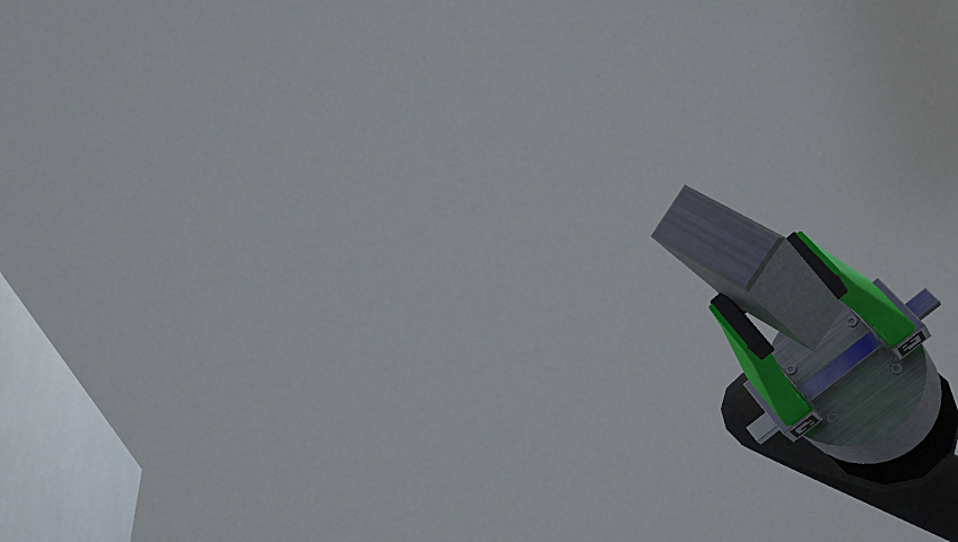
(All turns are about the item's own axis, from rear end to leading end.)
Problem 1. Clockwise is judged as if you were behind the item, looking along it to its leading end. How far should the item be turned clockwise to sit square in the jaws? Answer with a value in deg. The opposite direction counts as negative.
-17

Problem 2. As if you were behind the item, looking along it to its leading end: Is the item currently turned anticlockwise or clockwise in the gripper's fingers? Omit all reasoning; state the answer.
Clockwise

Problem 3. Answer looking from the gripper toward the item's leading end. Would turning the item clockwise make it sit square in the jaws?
No
